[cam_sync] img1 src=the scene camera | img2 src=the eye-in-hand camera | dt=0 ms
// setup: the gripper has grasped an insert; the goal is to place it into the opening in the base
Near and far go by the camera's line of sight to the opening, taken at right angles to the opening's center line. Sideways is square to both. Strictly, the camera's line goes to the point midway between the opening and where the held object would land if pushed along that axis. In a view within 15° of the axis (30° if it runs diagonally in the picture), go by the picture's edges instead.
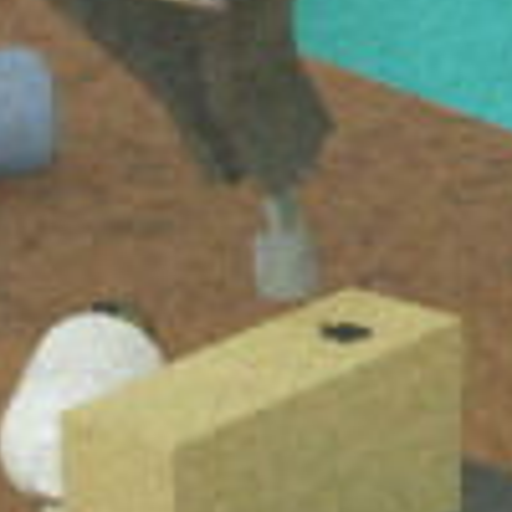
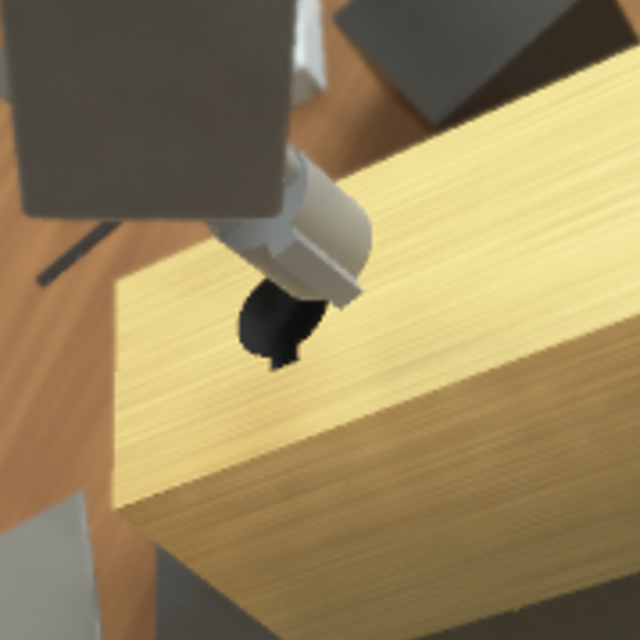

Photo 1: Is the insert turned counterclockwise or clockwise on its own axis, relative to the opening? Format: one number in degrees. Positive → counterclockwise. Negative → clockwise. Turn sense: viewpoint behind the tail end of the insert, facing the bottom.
+17

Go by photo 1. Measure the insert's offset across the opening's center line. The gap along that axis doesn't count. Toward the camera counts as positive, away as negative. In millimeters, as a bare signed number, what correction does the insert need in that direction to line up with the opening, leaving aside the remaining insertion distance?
-3.8

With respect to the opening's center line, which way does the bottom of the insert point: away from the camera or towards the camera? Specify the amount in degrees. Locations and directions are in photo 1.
7° towards

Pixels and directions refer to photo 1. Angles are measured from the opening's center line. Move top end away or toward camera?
toward

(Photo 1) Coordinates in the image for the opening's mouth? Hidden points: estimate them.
(346, 332)

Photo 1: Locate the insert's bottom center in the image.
(294, 293)

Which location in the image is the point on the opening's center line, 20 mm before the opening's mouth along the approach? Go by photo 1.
(345, 208)

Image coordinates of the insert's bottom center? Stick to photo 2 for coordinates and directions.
(325, 250)

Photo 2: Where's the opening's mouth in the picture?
(282, 309)

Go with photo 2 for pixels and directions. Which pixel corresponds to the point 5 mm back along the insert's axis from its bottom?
(289, 221)

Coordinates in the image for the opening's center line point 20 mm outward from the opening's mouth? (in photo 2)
(134, 156)

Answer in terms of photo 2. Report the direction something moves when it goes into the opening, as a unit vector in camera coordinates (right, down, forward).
[0.56, 0.41, 0.72]

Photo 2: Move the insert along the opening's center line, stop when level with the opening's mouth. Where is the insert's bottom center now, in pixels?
(378, 309)

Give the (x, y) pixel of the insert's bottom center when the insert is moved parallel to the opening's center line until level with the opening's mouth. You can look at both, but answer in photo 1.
(294, 342)

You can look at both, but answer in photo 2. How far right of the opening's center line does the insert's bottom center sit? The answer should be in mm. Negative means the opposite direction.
+5.2

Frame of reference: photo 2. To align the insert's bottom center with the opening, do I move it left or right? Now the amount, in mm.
5.2 mm left

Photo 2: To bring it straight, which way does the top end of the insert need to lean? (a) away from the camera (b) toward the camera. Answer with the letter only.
a

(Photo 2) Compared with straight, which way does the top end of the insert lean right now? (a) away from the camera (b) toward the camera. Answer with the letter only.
b
